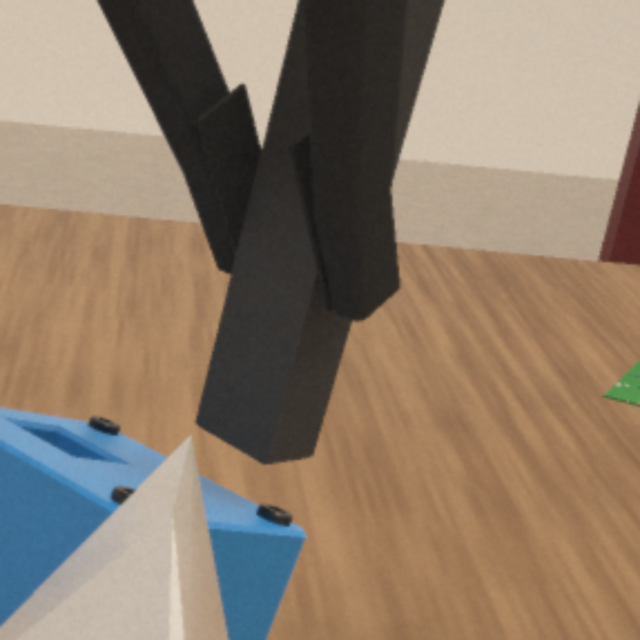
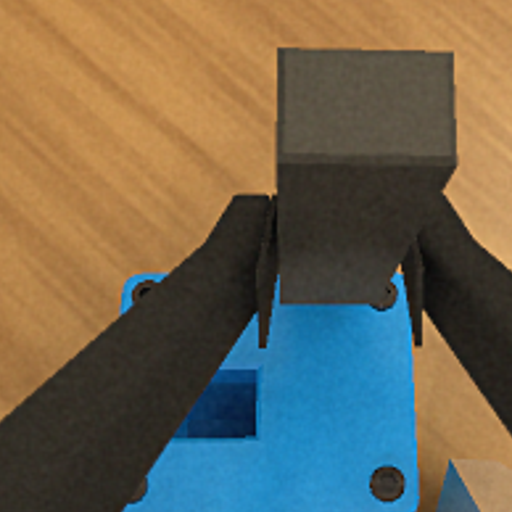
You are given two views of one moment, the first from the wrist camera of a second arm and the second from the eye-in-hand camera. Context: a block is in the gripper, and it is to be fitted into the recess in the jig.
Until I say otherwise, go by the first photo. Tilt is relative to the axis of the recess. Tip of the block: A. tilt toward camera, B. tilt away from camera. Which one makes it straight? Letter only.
A
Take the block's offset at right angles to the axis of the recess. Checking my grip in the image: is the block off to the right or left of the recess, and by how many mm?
Right, 30.7 mm
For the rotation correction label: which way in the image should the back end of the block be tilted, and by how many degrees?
Right, 6°
